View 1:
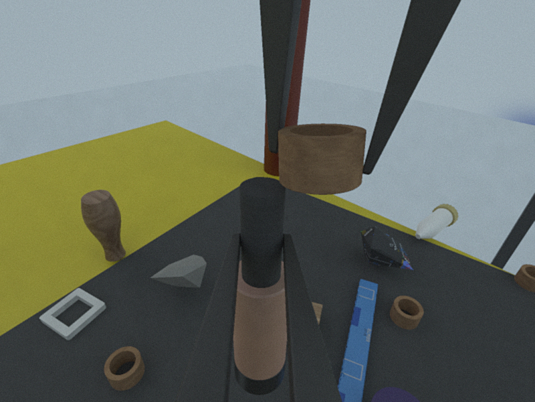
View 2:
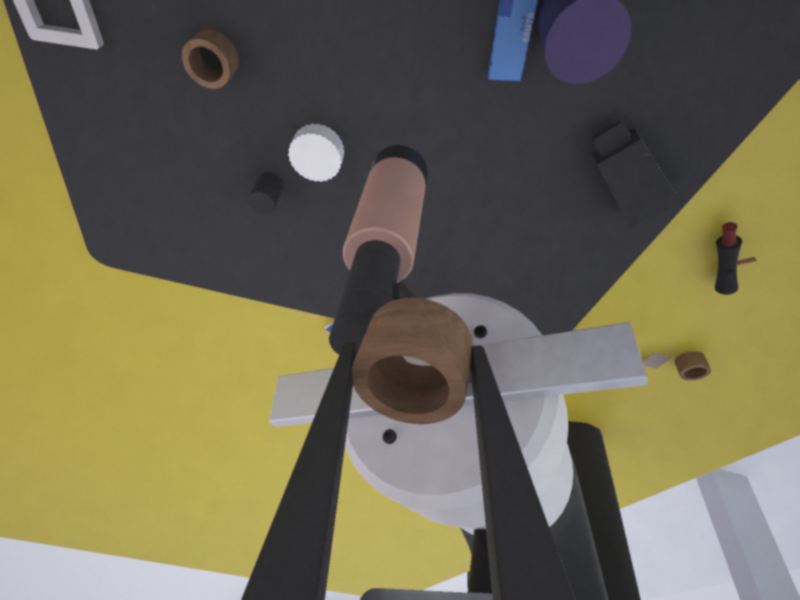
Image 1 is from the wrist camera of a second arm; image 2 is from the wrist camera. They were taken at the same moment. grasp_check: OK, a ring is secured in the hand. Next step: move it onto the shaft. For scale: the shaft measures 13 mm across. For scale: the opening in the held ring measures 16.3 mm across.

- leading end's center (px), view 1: (319, 180)
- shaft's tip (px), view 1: (262, 186)
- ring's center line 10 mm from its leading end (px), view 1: (320, 144)
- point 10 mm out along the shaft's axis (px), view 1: (263, 152)
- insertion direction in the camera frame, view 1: [-0.02, 0.87, 0.49]
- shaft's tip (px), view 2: (356, 343)
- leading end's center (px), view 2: (419, 338)
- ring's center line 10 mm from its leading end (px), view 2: (411, 372)
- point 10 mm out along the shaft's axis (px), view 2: (347, 378)
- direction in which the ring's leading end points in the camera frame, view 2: [0.21, -0.60, 0.77]
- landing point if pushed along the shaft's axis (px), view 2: (420, 331)
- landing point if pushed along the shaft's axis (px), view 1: (318, 187)
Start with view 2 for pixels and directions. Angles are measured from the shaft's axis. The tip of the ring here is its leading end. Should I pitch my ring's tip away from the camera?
No.
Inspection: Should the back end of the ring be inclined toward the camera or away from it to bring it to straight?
The back end should be inclined 4° away from the camera.
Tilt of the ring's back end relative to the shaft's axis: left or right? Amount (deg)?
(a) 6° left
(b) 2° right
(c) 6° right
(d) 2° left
a
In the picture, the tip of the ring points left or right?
right
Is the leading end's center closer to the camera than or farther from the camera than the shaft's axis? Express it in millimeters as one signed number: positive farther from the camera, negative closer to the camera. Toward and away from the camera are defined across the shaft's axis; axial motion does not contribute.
-8.0
